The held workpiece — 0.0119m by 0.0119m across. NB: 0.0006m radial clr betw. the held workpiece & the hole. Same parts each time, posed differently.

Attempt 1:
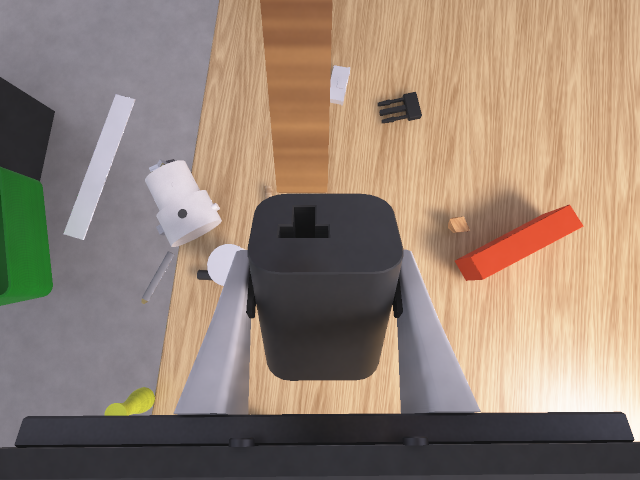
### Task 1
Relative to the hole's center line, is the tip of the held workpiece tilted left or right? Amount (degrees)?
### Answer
0 deg
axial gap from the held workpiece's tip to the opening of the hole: 13.0 mm

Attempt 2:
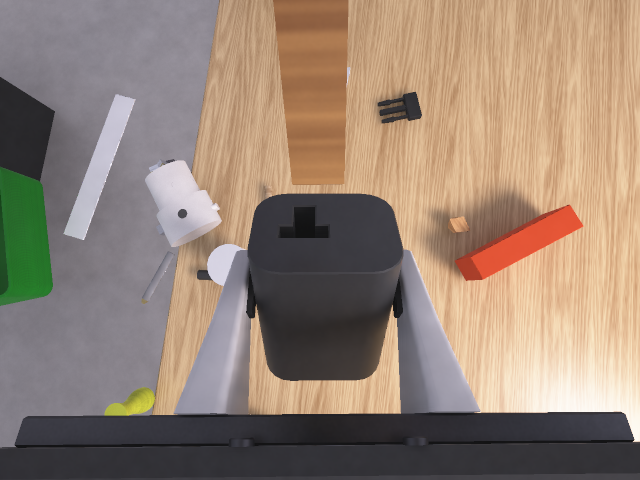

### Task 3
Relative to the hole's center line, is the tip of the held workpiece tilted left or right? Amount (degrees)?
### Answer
right, 2 deg
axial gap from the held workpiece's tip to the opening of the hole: 16.4 mm

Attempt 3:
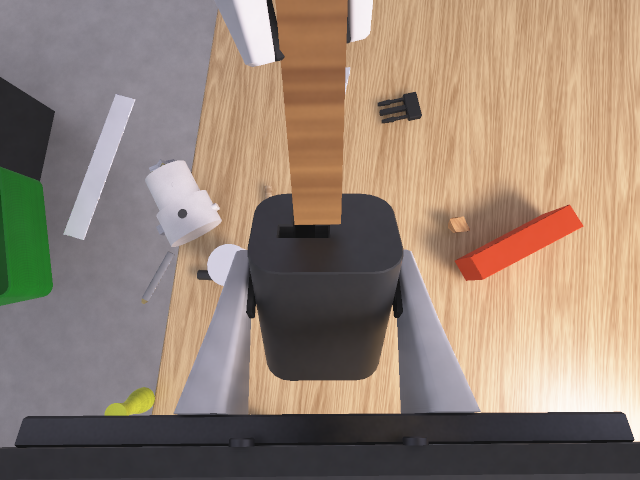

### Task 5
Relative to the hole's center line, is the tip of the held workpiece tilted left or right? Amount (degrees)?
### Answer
right, 1 deg
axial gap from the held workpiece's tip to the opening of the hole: 2.4 mm

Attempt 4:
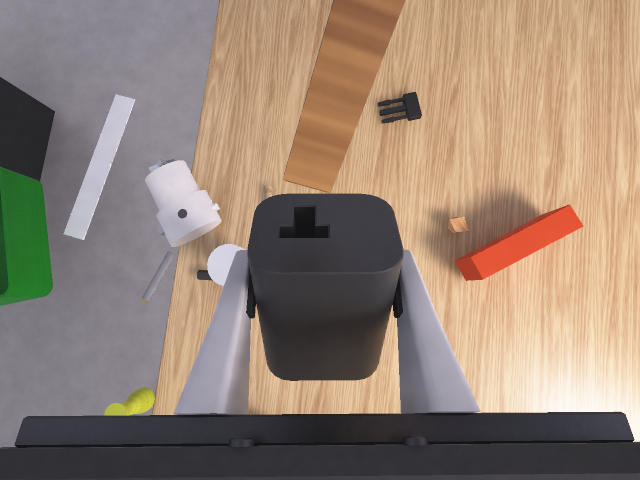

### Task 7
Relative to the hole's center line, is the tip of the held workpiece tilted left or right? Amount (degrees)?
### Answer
left, 17 deg
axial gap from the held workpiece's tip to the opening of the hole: 12.8 mm

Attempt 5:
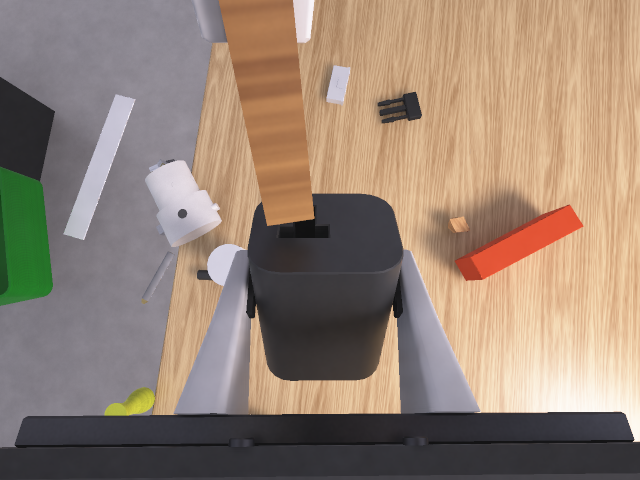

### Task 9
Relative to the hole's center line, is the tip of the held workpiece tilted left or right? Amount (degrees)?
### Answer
right, 4 deg
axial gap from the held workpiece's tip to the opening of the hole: 4.2 mm
